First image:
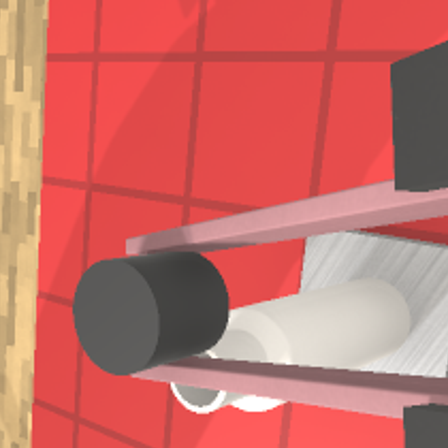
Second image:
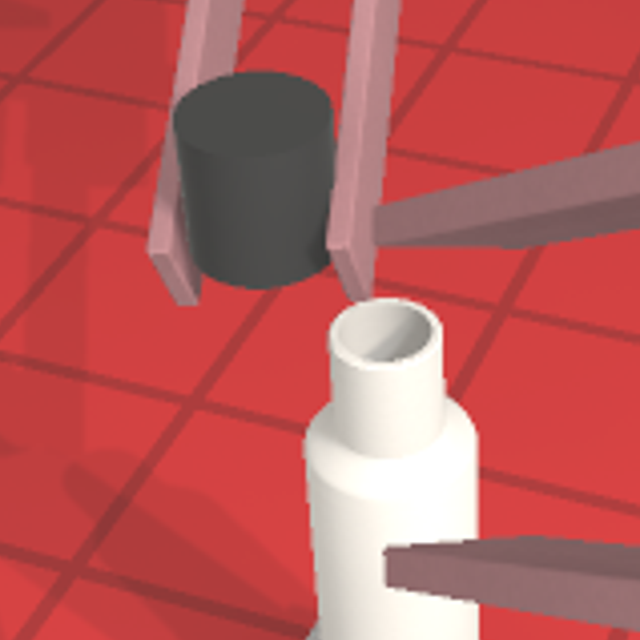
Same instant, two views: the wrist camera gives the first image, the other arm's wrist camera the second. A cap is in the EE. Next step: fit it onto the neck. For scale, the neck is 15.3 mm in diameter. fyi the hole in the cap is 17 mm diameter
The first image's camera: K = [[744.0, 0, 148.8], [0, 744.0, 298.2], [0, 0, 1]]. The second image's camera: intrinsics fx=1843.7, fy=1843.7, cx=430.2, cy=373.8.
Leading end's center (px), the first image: [186, 302]
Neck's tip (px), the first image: [196, 377]
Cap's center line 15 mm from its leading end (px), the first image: [135, 313]
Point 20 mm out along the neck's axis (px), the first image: [132, 399]
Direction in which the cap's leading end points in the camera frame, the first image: [0.65, -0.12, 0.75]
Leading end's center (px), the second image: [265, 244]
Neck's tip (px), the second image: [385, 331]
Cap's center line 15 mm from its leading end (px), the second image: [256, 150]
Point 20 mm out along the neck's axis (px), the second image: [379, 208]
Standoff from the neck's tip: 9 mm
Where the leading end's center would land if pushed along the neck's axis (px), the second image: [270, 294]
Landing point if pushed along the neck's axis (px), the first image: [212, 297]
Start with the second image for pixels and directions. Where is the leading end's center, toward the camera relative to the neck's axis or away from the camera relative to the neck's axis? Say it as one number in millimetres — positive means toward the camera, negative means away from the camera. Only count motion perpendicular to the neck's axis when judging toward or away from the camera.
-10
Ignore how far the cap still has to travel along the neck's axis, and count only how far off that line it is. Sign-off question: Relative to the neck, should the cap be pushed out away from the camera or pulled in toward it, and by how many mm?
In toward the camera, 10 mm
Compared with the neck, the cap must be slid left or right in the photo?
Right
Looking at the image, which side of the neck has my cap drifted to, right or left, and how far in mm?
Left, 15 mm
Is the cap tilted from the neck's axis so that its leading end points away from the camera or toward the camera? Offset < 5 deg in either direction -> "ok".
ok
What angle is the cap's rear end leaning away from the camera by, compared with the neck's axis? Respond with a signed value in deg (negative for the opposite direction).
-0.1
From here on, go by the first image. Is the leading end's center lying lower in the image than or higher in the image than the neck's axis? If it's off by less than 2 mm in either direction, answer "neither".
Higher
